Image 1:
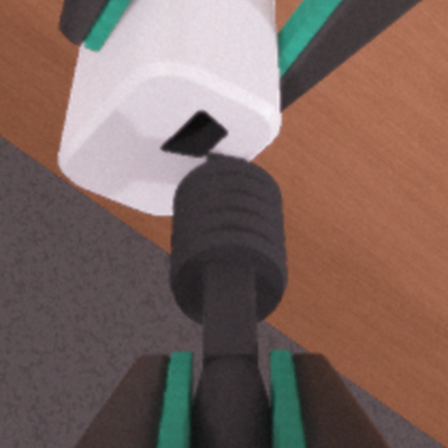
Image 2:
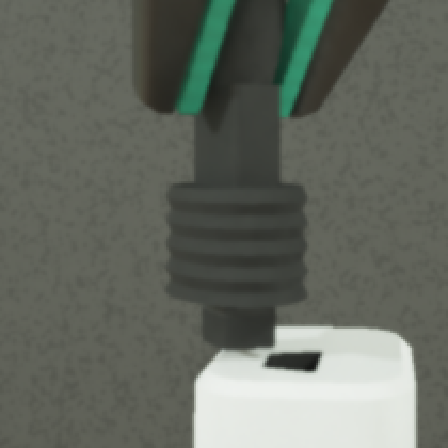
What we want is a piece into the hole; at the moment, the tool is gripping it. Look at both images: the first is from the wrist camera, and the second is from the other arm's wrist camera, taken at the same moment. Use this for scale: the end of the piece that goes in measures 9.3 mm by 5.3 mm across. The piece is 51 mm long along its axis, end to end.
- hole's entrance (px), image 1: (197, 137)
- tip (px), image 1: (227, 173)
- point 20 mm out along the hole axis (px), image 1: (190, 283)
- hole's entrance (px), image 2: (292, 360)
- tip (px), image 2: (235, 342)
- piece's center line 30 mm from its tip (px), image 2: (236, 56)
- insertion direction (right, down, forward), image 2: [-0.01, 1.00, -0.06]
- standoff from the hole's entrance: 1.2 mm
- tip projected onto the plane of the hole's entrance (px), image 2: (235, 353)
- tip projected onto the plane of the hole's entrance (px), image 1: (227, 166)

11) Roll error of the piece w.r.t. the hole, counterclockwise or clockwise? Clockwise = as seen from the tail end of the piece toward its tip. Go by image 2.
counterclockwise

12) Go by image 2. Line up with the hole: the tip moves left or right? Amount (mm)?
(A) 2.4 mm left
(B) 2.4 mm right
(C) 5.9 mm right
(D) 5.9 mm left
C

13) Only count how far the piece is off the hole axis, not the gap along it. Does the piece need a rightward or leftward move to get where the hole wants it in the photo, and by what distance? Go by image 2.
Rightward, 5.9 mm

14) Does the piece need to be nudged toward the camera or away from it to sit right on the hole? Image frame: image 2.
Toward it

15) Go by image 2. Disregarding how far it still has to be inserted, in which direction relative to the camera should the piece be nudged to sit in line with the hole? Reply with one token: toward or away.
toward

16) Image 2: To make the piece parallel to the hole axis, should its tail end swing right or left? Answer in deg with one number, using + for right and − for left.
+0.9

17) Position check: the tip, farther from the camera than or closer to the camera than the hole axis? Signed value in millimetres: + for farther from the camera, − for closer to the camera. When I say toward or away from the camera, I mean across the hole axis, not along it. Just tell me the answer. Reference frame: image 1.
+5.6
